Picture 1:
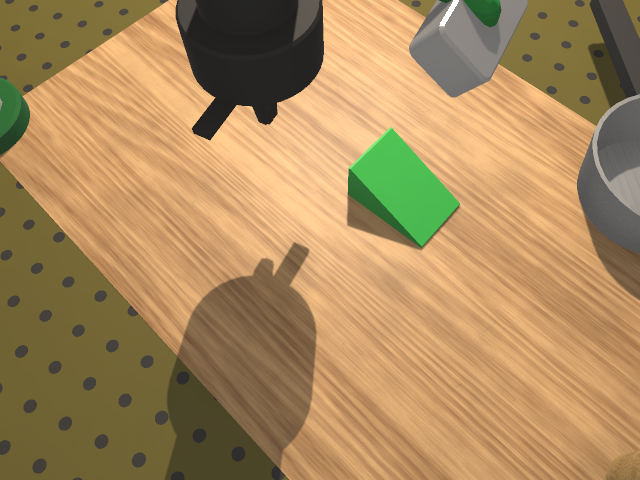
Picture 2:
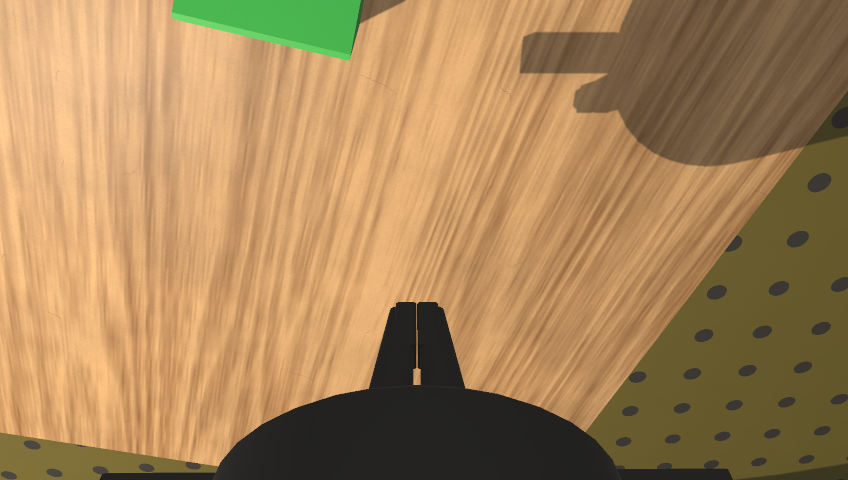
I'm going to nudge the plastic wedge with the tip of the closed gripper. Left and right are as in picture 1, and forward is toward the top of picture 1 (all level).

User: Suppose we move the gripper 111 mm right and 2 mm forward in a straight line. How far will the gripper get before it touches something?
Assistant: All the way
